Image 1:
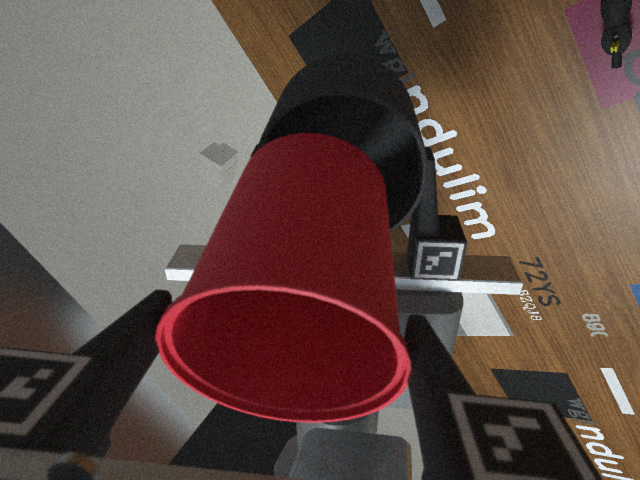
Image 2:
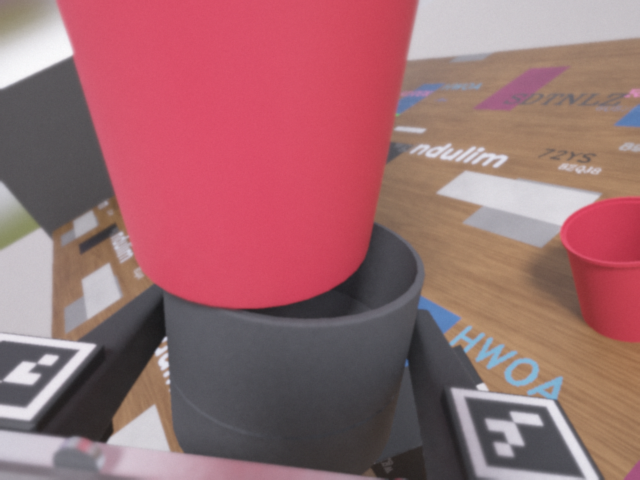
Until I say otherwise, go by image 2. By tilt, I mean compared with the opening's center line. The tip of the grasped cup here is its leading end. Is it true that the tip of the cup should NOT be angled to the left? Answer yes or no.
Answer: no
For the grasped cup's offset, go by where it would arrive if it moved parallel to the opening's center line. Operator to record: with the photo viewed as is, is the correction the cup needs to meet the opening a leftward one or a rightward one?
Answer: Rightward
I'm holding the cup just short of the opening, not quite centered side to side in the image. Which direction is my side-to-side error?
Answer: Leftward.
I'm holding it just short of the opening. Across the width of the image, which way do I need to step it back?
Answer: To the right.
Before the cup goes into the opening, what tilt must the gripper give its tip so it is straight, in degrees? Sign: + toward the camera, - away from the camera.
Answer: +8.9°
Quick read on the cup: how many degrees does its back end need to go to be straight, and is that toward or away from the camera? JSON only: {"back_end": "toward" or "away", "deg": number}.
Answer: {"back_end": "away", "deg": 8.9}
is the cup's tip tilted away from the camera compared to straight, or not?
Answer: yes
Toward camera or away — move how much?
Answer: 3.2 mm away from the camera.
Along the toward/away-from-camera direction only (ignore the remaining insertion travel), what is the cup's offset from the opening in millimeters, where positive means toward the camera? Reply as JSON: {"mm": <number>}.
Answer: {"mm": 3.2}
